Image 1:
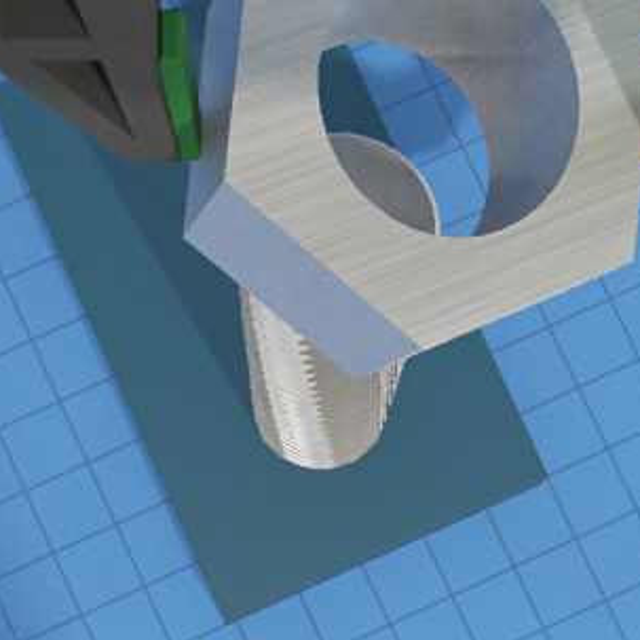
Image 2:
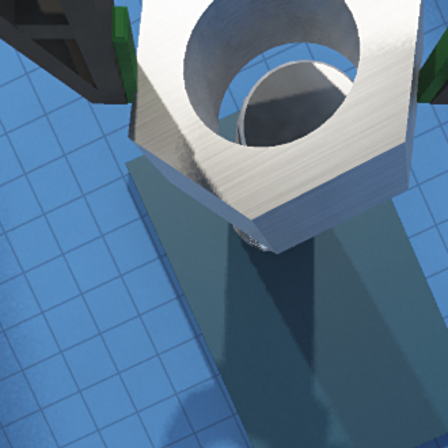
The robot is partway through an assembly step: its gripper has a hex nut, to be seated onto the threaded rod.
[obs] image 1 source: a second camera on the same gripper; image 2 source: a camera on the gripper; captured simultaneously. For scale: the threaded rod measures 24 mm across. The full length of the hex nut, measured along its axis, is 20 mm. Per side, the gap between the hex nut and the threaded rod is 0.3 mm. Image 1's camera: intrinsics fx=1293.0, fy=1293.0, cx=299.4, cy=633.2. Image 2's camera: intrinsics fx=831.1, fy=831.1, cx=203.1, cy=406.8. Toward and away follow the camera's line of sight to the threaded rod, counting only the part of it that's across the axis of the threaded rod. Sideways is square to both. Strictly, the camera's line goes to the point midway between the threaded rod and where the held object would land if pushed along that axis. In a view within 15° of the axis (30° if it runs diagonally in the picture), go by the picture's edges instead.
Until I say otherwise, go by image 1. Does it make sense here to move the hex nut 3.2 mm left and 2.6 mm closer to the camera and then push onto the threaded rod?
Not yet. Swing the hex nut's tail end 15° left and 5° farther from the camera, pivoting on its leading end. Then make that move, and push it straight on.
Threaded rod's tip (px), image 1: (339, 230)
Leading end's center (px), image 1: (378, 163)
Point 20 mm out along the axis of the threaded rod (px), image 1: (347, 153)
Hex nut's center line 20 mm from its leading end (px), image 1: (450, 97)
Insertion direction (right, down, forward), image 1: [-0.01, 0.06, 1.00]
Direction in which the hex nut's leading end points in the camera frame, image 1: [-0.26, -0.06, 0.96]
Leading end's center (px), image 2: (292, 117)
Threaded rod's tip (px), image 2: (305, 125)
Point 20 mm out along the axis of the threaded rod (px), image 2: (320, 89)
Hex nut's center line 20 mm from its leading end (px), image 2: (269, 60)
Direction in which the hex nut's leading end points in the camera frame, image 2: [0.26, 0.06, 0.96]
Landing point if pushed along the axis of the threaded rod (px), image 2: (285, 138)
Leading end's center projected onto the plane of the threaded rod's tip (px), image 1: (370, 211)
